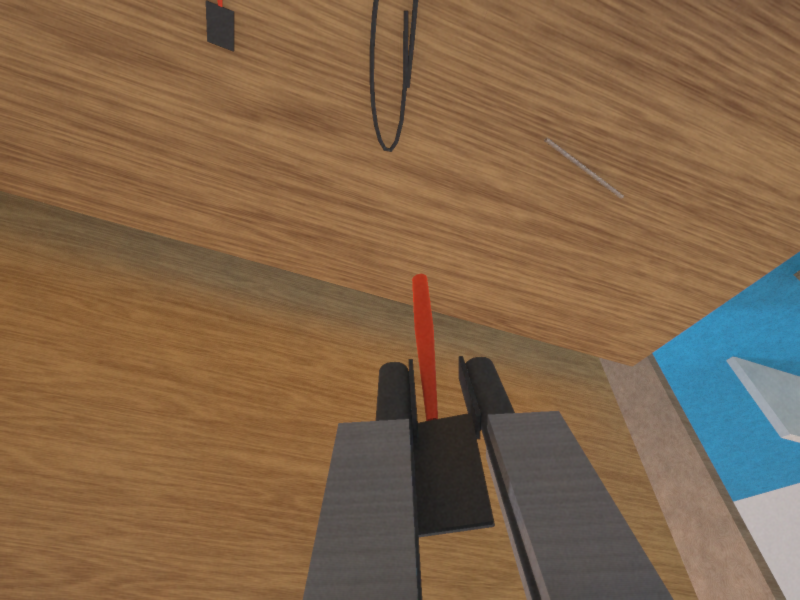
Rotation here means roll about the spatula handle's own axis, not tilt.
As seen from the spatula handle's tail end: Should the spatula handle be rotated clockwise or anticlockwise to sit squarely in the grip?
clockwise
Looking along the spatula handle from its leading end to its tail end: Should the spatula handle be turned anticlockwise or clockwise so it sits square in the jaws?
anticlockwise
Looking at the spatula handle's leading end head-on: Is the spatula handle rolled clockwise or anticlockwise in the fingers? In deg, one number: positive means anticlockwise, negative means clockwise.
-12
